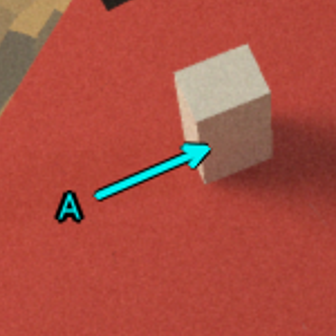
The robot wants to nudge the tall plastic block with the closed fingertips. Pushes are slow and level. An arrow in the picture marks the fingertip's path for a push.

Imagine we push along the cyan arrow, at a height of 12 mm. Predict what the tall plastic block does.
It slides along with almost no turn.
